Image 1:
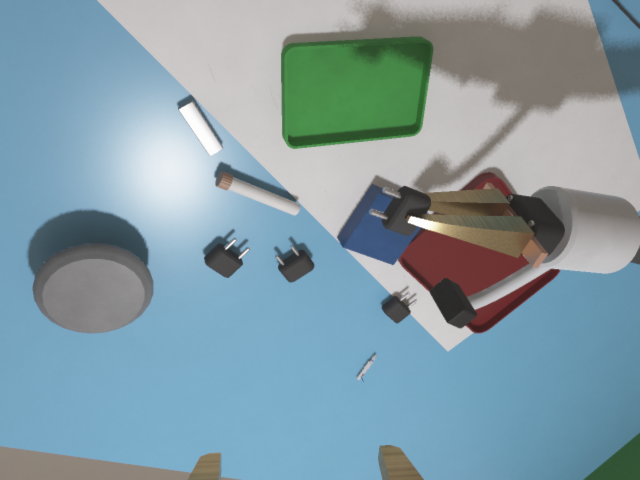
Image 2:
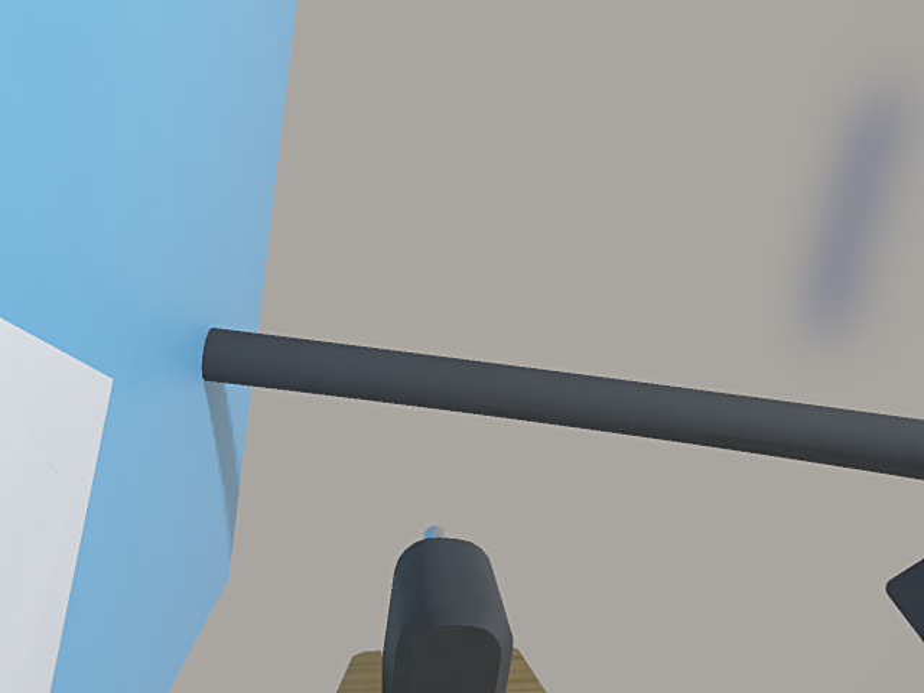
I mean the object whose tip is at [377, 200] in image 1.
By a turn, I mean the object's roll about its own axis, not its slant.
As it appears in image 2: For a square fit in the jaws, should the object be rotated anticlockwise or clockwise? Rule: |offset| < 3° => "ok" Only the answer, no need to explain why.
Anticlockwise

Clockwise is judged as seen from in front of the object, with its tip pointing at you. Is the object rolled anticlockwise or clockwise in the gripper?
Anticlockwise

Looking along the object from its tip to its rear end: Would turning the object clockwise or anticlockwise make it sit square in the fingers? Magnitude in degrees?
7° clockwise

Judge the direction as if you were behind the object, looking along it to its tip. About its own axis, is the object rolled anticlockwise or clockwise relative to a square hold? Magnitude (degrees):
7° clockwise

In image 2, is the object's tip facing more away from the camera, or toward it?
Away
